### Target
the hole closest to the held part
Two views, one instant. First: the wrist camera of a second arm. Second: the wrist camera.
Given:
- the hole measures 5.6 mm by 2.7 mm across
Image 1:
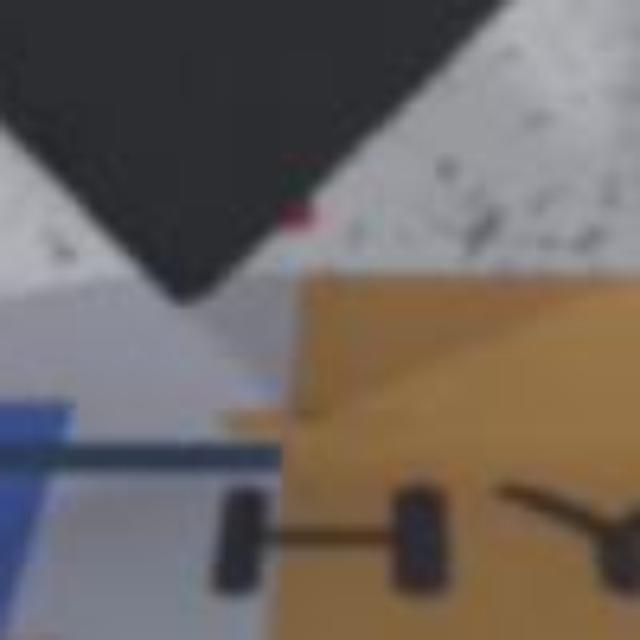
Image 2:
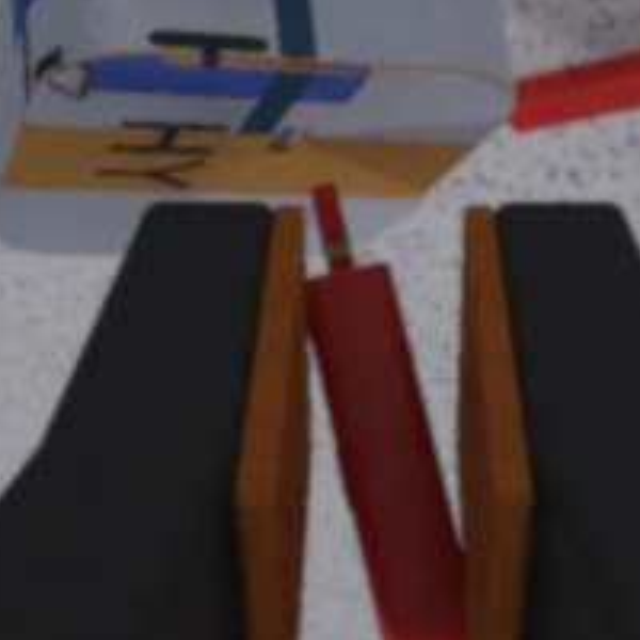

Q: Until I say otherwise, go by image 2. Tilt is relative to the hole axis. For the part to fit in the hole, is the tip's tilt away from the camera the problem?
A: No
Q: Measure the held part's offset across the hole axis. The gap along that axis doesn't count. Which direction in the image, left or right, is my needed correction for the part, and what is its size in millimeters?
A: Left, 2 mm
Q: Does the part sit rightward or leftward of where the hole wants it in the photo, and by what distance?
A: Rightward, 2 mm
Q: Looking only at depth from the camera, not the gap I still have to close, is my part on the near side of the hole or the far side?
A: It's on the near side.
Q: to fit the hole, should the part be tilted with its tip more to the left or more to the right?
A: right
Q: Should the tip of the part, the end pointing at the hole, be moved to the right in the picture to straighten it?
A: Yes
